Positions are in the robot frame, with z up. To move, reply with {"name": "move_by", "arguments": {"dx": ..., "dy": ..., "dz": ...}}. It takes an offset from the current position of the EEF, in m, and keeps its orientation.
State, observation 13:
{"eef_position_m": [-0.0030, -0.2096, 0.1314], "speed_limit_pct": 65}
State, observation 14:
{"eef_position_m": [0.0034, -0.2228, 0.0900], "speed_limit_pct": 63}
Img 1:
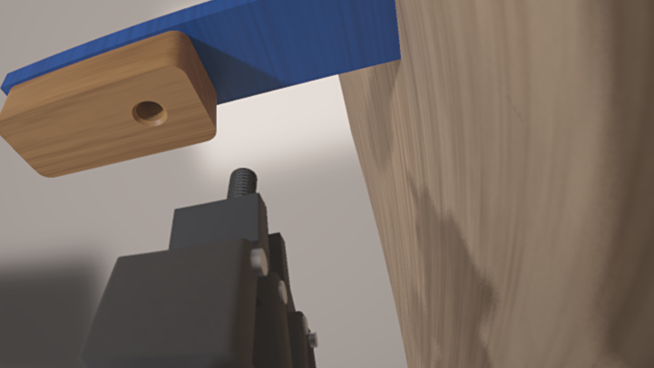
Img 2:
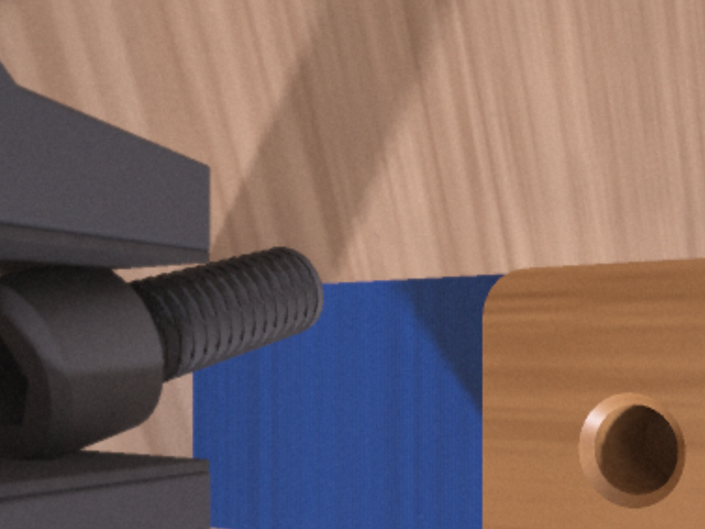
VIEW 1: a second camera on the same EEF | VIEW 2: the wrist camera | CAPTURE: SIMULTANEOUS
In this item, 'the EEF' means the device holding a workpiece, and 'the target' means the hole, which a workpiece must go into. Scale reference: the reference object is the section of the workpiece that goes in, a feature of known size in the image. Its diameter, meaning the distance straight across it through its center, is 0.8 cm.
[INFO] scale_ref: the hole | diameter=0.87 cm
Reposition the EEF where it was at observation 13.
{"name": "move_by", "arguments": {"dx": -0.0064, "dy": 0.0132, "dz": 0.0414}}
